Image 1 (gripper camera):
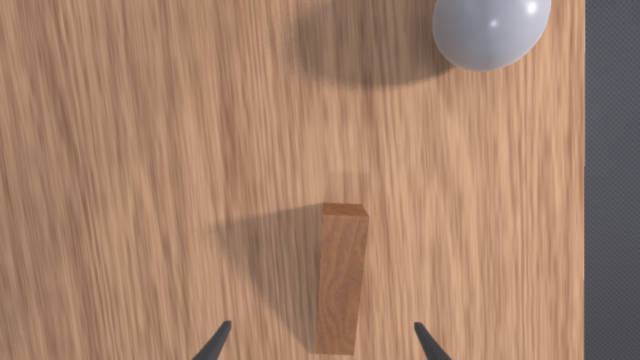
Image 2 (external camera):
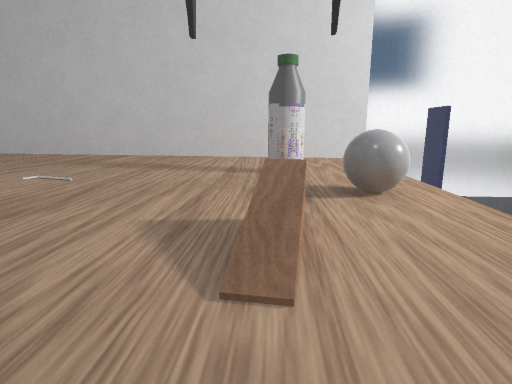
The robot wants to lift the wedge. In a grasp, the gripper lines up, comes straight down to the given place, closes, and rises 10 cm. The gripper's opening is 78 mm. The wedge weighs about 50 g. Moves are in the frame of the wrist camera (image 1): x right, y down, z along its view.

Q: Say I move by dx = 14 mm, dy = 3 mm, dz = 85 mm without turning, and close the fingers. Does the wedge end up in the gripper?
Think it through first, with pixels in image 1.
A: Open fingertips: [284, 277] and [401, 278]
Their height above the table: 32 mm
Way in: clear.
Between the pads: nothing. They close 2 mm short of it.
Answer: No

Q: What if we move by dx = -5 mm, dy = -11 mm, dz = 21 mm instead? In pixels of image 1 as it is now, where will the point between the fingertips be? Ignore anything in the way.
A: [311, 284]

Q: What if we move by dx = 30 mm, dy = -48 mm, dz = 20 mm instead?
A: [383, 209]
